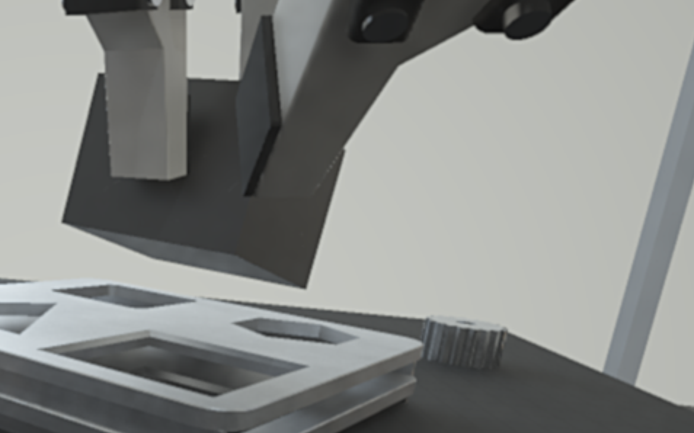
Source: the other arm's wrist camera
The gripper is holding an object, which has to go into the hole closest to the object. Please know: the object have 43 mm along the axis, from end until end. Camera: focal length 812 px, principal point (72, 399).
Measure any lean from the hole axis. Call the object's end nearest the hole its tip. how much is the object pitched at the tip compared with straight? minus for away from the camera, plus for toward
+11°
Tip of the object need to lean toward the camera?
No
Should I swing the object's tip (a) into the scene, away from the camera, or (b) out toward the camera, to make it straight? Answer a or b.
a
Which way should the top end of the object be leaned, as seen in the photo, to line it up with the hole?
Left
